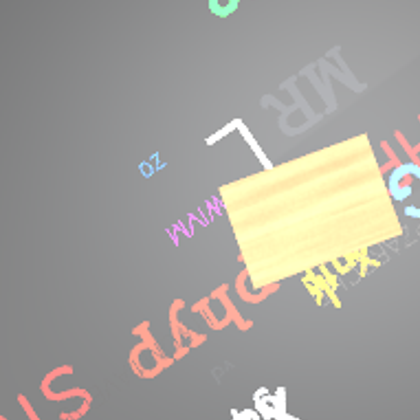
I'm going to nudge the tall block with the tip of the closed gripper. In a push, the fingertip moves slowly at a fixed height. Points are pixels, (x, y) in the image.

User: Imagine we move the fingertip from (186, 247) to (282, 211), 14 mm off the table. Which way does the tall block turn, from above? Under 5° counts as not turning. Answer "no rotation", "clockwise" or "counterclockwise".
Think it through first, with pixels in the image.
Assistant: In the image, it goes mostly right.
The center of mass is at (310, 204).
The push's line passes through the center of mass.
Pushing right, through the center of mass, slides it with almost no turn.
Answer: no rotation
